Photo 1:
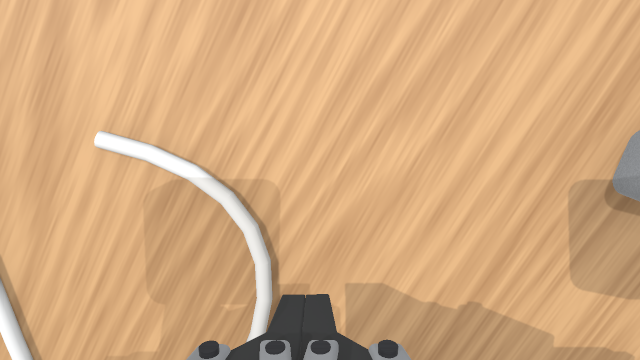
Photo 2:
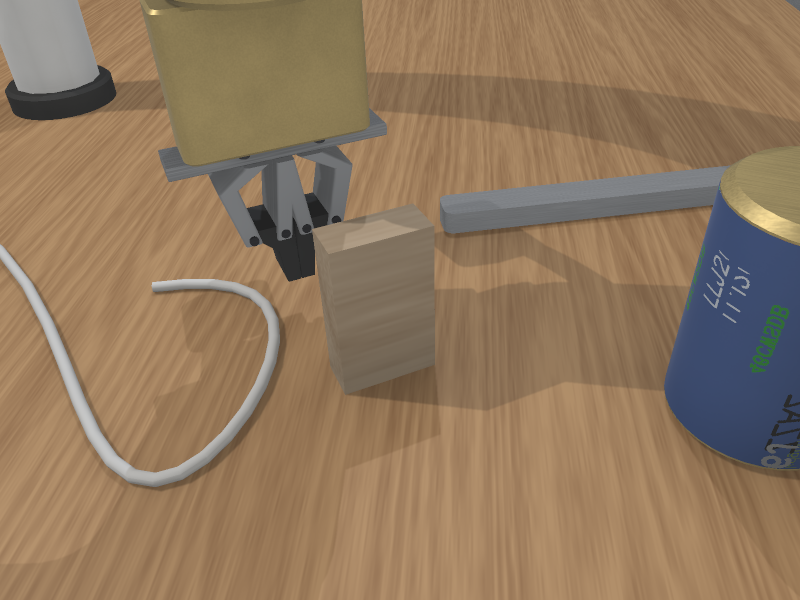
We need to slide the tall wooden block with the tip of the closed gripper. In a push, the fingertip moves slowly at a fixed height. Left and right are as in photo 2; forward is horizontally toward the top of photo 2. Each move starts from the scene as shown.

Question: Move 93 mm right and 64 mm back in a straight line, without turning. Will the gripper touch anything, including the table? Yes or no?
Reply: Yes

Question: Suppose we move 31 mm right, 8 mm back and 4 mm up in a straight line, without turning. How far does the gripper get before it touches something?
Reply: All the way

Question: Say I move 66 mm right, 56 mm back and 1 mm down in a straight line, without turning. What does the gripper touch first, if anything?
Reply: The tall wooden block
